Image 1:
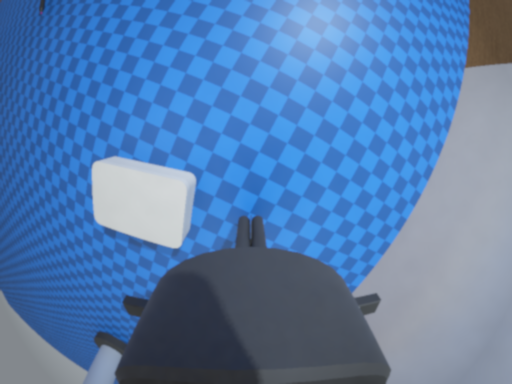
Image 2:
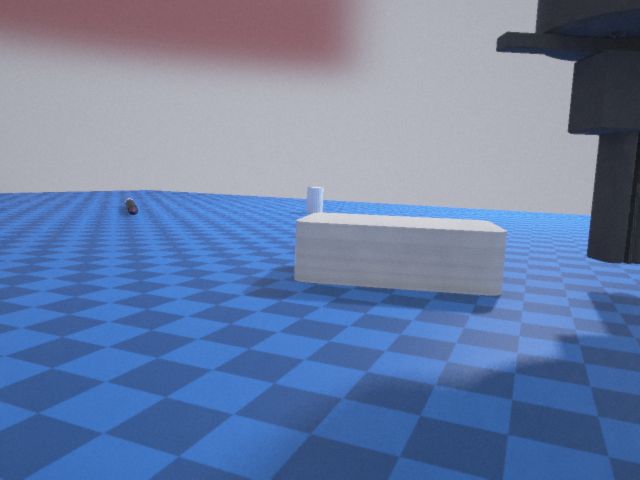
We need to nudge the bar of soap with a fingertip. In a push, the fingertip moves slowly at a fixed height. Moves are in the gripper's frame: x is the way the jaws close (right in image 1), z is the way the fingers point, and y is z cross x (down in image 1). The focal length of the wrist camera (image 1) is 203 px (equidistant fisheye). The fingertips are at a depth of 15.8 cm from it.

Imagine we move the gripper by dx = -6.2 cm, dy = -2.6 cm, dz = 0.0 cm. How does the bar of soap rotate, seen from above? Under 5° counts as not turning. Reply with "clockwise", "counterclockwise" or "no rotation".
counterclockwise

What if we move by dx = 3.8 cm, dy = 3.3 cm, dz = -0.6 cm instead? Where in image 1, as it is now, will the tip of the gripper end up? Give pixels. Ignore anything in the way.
[295, 262]

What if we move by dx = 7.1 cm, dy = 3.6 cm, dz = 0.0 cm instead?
[329, 257]
